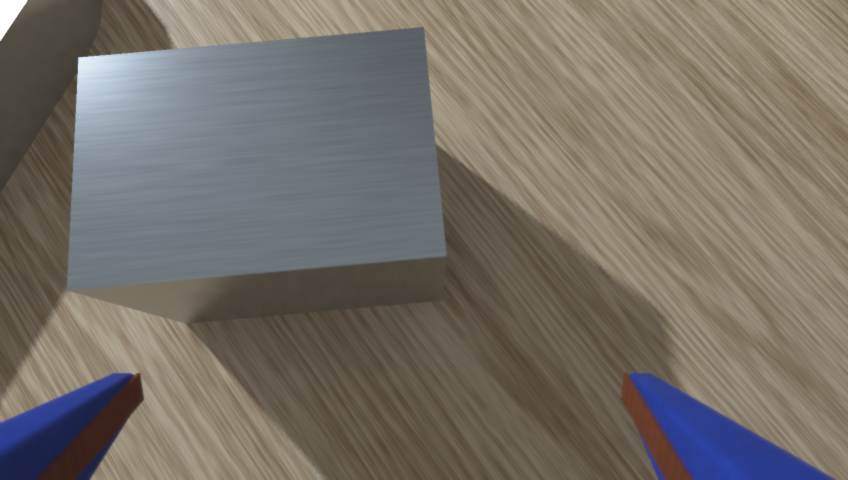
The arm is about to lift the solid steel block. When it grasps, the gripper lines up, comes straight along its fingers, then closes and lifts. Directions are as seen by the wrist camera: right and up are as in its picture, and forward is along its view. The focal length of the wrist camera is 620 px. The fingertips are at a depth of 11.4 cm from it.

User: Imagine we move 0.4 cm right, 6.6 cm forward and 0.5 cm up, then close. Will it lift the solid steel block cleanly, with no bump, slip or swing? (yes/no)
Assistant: no

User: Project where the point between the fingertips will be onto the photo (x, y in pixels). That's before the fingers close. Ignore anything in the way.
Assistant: (409, 315)

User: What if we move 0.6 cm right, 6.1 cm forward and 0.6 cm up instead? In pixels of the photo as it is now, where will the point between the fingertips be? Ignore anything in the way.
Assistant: (416, 314)

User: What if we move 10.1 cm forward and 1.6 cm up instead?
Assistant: (401, 270)

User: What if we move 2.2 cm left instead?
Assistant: (258, 386)

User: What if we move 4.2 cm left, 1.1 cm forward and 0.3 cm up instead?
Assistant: (176, 359)

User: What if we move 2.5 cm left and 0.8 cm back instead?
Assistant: (231, 397)

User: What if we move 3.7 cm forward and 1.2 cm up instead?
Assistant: (391, 300)

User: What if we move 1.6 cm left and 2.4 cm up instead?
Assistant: (296, 253)
